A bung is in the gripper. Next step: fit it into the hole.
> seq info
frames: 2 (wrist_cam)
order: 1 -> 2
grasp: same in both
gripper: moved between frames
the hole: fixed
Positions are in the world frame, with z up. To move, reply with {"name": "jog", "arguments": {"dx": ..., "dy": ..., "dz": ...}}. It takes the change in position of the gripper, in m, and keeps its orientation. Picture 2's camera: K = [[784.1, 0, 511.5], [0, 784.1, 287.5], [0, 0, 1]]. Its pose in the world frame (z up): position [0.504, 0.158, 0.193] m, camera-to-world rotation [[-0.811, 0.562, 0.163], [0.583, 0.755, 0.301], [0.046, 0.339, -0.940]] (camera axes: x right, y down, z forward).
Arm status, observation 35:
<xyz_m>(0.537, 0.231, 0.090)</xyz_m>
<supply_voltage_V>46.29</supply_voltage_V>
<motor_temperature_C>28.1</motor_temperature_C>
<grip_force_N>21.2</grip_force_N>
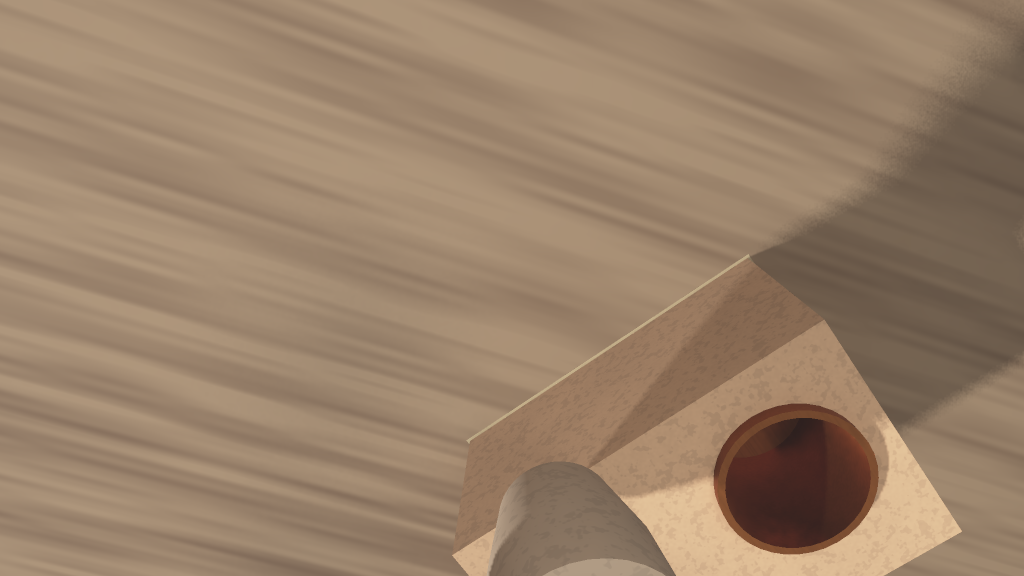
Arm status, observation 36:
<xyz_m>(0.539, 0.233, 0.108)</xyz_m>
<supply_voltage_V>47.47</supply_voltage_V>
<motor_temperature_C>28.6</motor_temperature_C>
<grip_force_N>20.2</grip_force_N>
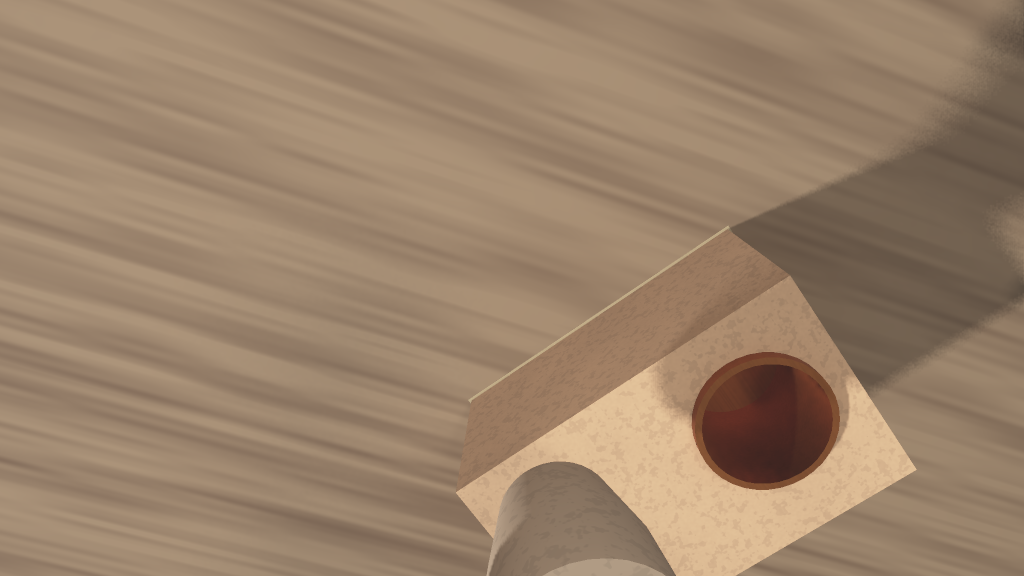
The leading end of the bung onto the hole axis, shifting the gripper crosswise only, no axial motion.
{"name": "jog", "arguments": {"dx": -0.039, "dy": 0.022, "dz": 0.002}}
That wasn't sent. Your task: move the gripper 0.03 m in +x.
{"name": "jog", "arguments": {"dx": 0.030, "dy": 0.000, "dz": 0.000}}
